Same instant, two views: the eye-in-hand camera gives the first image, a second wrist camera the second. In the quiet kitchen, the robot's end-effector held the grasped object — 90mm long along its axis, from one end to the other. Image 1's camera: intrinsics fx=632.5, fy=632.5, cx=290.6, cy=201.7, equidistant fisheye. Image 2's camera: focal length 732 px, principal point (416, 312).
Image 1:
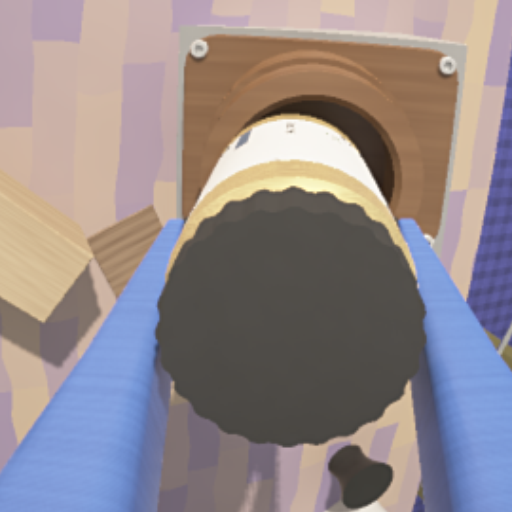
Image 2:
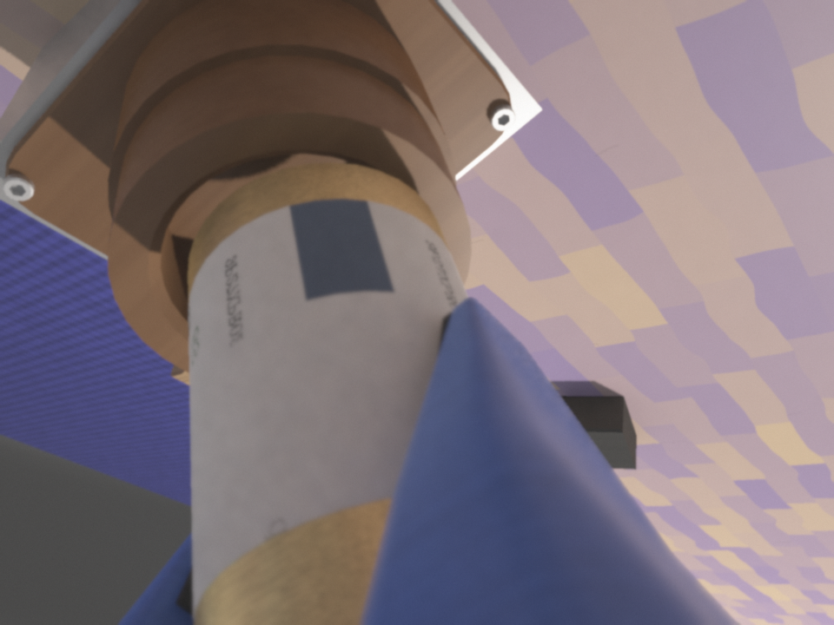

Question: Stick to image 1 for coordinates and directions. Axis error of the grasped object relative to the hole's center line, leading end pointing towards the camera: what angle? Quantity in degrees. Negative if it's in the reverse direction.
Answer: -3

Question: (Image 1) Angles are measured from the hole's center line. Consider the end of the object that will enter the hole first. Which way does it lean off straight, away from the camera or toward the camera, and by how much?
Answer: Away from the camera, 3°
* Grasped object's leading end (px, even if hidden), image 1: (291, 190)
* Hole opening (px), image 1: (312, 184)
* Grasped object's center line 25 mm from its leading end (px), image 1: (291, 216)
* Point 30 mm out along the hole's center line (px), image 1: (316, 218)
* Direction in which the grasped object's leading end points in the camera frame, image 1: [0.00, -0.27, 0.96]
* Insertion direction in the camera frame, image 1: [0.00, -0.32, 0.95]
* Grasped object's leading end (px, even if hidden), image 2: (319, 263)
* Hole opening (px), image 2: (299, 275)
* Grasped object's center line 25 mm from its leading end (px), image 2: (340, 366)
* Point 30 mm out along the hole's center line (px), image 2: (313, 395)
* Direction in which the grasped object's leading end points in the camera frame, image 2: [-0.22, -0.70, 0.68]
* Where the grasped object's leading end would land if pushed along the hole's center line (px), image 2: (317, 251)
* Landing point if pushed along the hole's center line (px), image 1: (291, 187)
